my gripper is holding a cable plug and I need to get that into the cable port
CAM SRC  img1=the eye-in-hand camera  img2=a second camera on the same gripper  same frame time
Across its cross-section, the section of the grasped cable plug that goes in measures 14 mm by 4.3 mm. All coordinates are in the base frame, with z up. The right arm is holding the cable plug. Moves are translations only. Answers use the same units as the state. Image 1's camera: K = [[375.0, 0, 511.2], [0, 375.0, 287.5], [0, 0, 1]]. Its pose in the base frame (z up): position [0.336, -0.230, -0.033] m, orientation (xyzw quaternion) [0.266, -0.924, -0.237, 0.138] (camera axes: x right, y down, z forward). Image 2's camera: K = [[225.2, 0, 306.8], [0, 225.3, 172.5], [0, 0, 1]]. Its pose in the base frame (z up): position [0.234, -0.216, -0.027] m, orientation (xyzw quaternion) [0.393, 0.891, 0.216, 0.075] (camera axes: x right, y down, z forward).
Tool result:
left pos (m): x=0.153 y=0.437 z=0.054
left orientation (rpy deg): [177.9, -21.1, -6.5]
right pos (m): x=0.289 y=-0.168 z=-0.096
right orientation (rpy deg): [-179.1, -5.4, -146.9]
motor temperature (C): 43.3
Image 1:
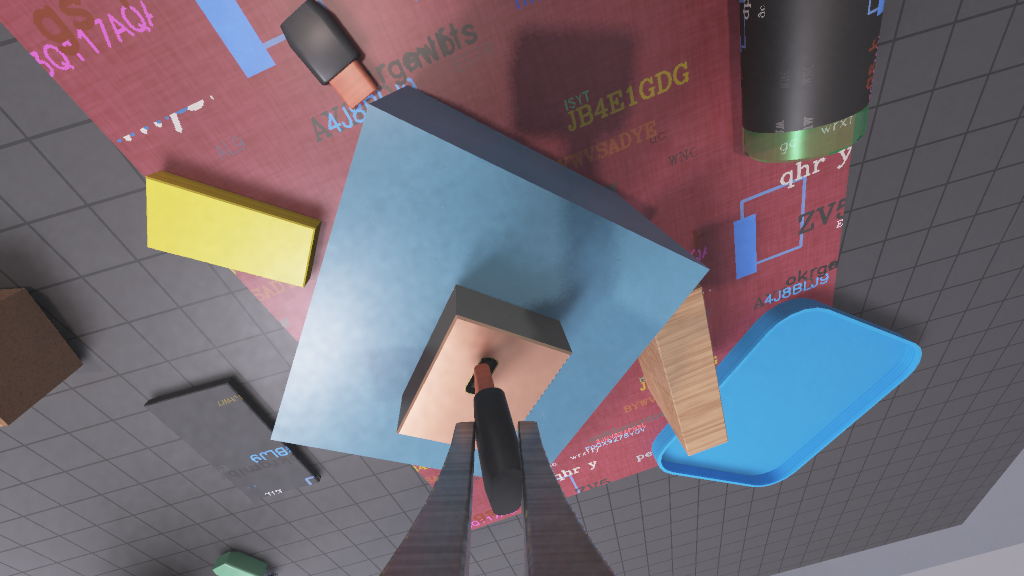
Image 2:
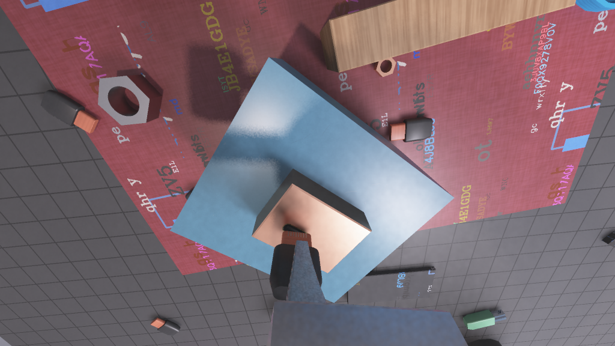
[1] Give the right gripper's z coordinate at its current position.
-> -0.096
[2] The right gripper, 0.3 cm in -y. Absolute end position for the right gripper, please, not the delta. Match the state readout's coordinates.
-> x=0.289 y=-0.171 z=-0.096
